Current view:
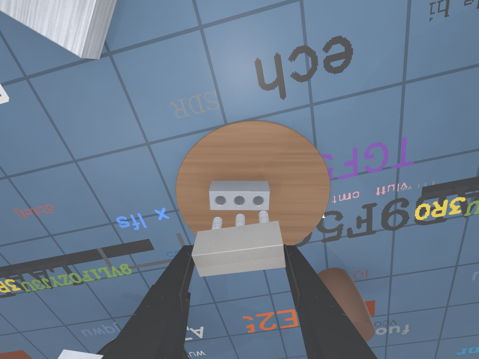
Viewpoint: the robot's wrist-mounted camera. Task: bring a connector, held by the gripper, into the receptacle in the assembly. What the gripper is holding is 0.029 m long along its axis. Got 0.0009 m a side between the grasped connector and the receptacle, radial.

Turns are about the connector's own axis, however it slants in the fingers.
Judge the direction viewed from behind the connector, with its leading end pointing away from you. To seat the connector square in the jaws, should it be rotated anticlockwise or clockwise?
clockwise
